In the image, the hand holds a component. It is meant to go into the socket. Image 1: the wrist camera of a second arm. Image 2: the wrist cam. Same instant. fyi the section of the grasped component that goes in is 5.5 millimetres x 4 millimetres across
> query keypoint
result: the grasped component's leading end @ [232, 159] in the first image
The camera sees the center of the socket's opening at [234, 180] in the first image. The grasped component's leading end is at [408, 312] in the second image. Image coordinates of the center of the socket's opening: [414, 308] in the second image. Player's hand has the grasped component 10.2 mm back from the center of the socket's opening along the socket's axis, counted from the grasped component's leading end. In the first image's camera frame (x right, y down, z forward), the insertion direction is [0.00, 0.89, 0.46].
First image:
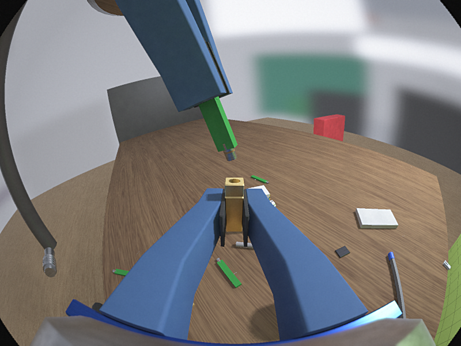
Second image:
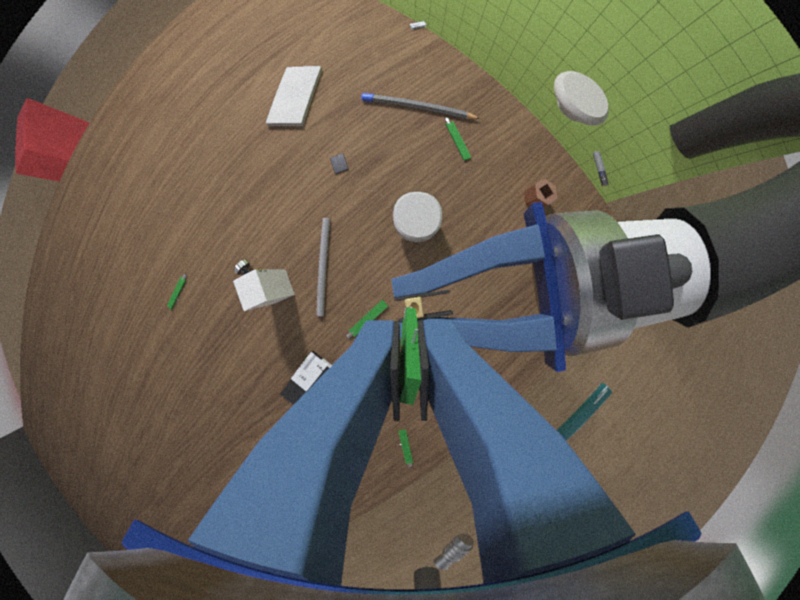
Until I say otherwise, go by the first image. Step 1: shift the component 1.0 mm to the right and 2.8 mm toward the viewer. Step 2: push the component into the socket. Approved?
Not yet. Tilt the component's back end 21° to the right and 2° toward the viewer, pivoting on its tip. Twist it 22° anticlockwise, as seen from its back end. Then make that move, and push it straight in.

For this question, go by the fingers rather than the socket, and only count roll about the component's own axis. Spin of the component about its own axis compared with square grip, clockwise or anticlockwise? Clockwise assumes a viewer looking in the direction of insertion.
clockwise
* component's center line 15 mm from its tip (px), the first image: [220, 129]
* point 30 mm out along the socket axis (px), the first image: [234, 117]
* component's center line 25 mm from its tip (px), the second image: [409, 340]
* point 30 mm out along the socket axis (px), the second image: [415, 310]
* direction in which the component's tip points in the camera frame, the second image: [0.00, -0.38, 0.93]
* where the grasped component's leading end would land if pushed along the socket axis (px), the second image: [408, 311]
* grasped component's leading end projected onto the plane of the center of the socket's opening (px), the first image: [232, 178]
